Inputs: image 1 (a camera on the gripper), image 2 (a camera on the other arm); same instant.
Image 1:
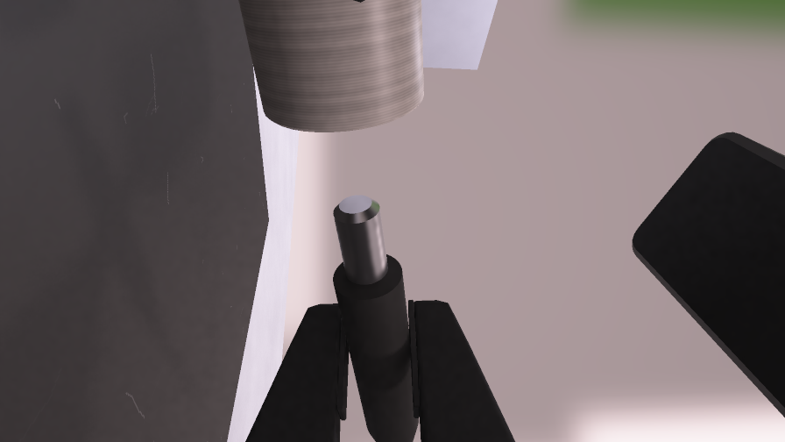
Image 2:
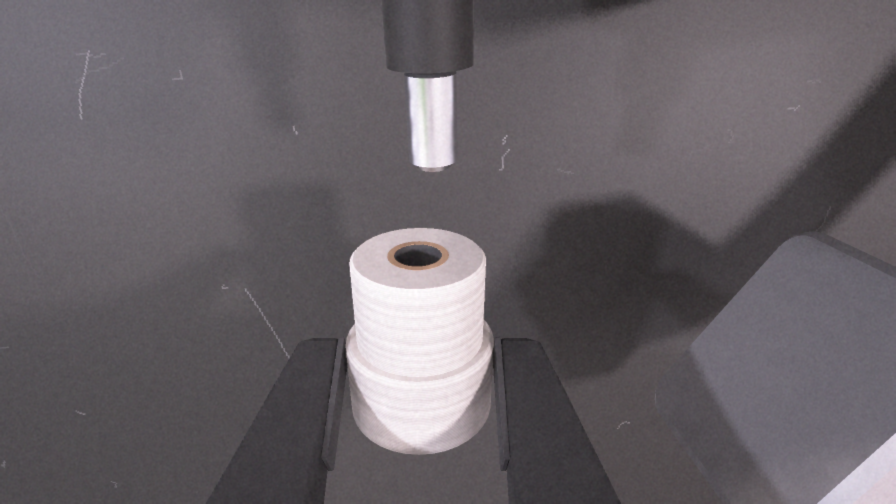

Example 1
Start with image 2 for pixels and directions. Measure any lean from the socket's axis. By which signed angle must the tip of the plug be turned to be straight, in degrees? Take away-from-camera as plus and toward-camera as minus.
-2°

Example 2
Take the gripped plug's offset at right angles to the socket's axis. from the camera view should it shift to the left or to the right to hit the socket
to the left

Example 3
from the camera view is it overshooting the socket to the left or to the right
to the right

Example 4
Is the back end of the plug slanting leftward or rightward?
It slants leftward.
